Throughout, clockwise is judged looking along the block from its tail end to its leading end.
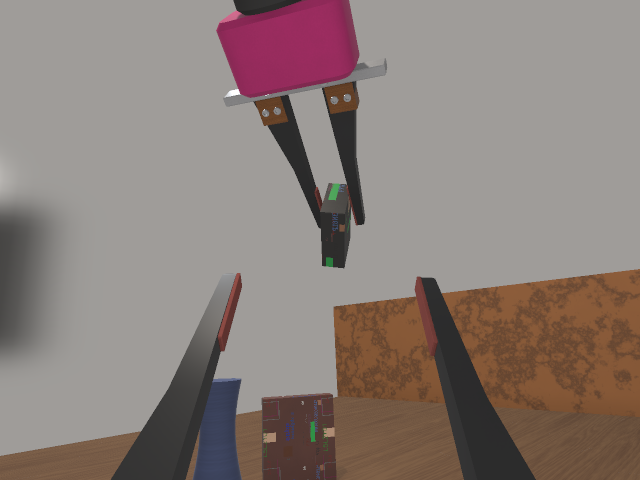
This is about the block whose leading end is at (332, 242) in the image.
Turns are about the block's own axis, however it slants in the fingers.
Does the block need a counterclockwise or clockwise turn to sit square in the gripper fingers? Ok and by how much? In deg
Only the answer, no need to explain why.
Clockwise, 13°
